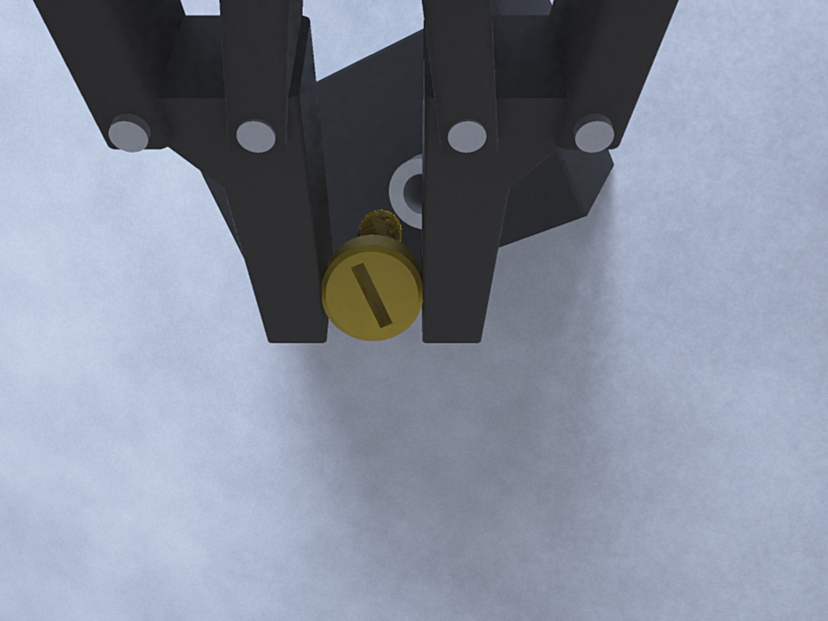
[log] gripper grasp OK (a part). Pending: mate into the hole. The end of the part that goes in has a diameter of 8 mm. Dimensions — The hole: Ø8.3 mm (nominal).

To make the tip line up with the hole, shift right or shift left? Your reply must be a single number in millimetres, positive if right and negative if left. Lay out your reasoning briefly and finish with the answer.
Tip at (380, 229), hole at (422, 194)
Gap along the axis ≈ 15.5 mm
Pushed straight in, it lands at (407, 208)
Its miss has a component of 15.7 px left
Scale that way ≈ 4.78 px/mm
Offset = 15.7 / 4.78 = 3.3 mm
Answer: 3.3

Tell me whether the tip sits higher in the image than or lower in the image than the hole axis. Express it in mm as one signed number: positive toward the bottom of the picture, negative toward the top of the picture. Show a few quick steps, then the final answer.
Tip at (380, 229), hole at (422, 194)
Gap along the axis ≈ 15.5 mm
Pushed straight in, it lands at (407, 208)
Its miss has a component of 15.6 px toward the bottom of the picture
Scale that way ≈ 4.88 px/mm
Offset = 15.6 / 4.88 = 3.2 mm
Answer: 3.2

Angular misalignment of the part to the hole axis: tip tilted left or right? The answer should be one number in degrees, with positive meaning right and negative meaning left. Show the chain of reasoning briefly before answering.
Tip at (380, 229)
30 mm back along its center line: (373, 282)
If it were straight, that would be at (313, 282)
The difference has a component of 56.6 px right
At about 6.05 px/mm, that's 56.6 / 6.05 = 9.4 mm
Its tail end leans asin(9.4 / 30) = 18° that way, so its tip points left
Answer: -18

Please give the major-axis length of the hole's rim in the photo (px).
42

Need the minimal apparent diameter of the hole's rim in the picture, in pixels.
39
